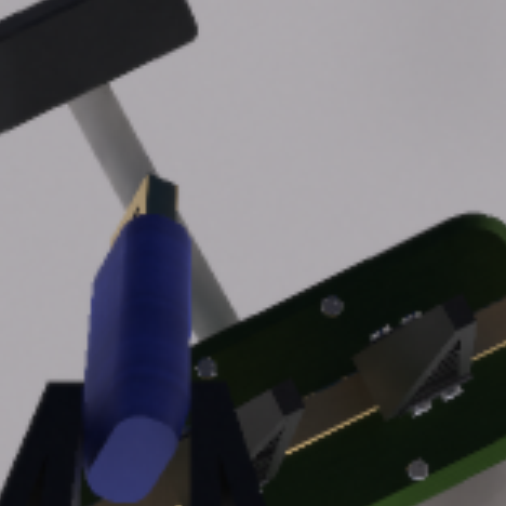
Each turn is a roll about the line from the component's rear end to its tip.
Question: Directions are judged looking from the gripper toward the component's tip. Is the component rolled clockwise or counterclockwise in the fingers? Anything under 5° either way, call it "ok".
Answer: Clockwise

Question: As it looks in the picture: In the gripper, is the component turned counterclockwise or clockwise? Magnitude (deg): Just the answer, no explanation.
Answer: Clockwise, 26°
